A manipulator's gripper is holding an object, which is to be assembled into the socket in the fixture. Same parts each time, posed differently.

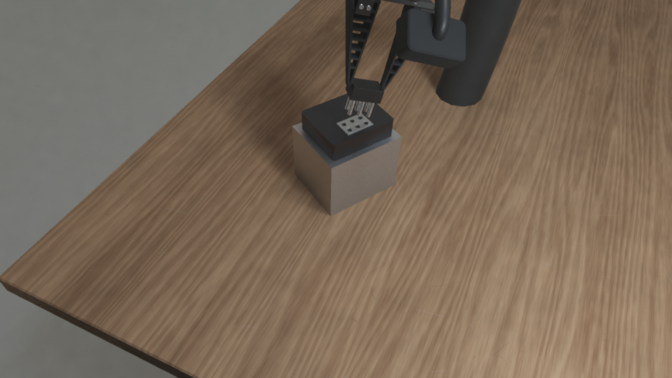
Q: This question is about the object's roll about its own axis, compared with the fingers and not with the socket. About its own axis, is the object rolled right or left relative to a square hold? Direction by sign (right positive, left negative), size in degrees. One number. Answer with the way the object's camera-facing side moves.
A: -3
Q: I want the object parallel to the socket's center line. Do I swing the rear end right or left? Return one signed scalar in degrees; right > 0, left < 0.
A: -13
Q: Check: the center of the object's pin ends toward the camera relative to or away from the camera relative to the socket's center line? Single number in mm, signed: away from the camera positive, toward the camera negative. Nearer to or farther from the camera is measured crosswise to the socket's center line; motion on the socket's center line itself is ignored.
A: 2
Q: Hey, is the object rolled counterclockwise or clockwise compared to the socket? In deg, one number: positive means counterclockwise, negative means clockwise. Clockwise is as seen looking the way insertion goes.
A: -21
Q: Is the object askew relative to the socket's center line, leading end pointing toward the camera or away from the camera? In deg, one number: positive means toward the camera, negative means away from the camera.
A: 11
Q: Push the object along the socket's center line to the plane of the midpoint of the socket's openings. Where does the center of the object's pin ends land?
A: (356, 122)
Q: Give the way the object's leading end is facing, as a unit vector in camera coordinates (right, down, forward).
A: [-0.26, 0.77, 0.58]

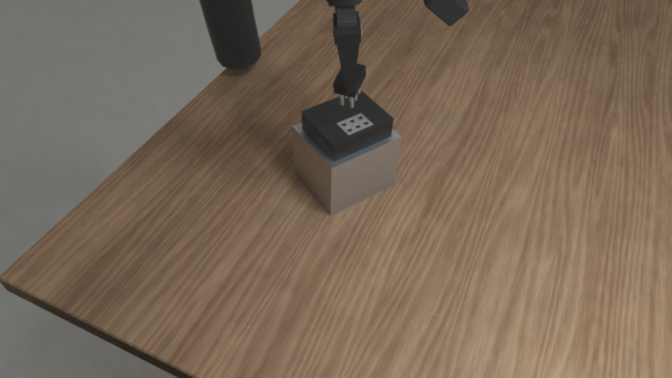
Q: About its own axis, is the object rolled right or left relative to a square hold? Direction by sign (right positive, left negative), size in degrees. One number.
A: -25
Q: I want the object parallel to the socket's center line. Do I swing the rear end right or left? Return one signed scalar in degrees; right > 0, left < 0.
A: 4
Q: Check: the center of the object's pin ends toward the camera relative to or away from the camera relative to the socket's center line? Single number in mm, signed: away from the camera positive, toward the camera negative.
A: 7
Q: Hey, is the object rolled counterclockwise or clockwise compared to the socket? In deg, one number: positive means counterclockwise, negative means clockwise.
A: 34
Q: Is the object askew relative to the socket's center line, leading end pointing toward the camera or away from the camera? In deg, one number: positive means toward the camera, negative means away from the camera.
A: -9
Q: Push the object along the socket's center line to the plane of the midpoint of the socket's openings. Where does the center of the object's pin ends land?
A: (349, 119)
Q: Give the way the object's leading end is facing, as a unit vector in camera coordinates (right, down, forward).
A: [0.05, 0.56, 0.82]
